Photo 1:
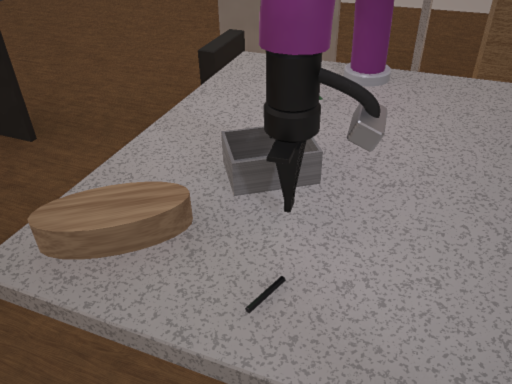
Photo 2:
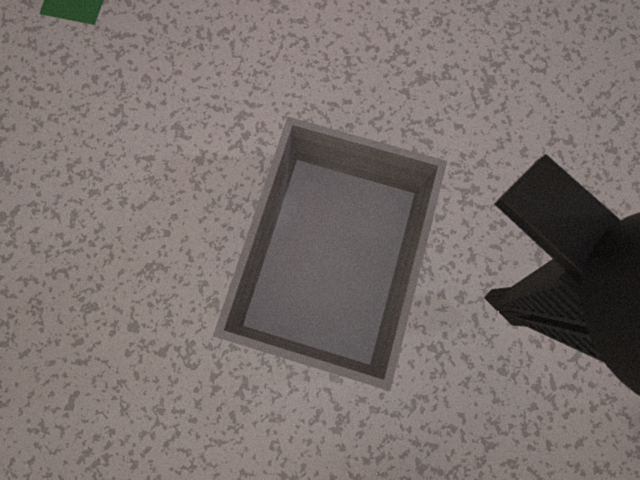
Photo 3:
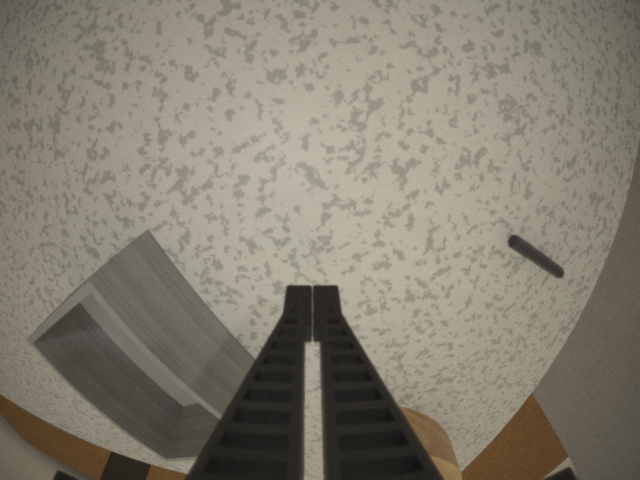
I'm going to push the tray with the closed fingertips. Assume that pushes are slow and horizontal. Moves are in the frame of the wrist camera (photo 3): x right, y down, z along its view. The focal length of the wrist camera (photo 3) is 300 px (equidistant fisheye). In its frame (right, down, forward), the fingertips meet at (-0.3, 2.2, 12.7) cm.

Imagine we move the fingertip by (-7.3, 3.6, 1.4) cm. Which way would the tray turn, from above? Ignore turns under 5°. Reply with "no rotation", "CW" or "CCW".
no rotation

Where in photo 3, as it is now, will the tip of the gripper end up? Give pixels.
(178, 349)

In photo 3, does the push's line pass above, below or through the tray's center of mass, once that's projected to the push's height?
Through it

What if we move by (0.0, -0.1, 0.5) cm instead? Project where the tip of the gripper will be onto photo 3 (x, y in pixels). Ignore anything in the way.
(313, 287)
